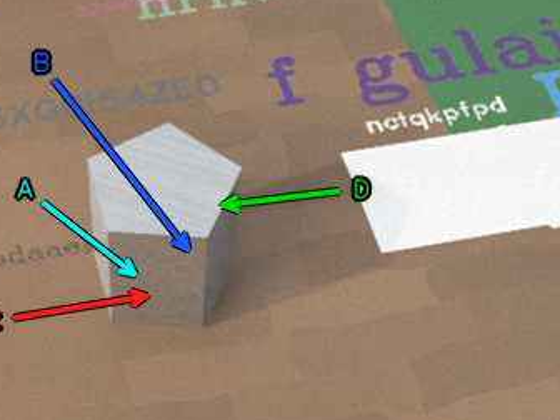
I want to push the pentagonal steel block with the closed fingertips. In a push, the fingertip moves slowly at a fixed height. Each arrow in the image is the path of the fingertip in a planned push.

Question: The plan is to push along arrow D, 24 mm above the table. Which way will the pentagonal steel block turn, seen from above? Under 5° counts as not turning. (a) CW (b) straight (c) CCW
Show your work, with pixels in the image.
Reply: The push goes from [337, 191] to [223, 205].
In the image, it goes mostly left.
The center of mass is at [162, 231]. Projected to the push's height, it's at [162, 214].
The push's line passes through the center of mass.
Pushing left, through the center of mass, slides it with almost no turn.
Answer: b
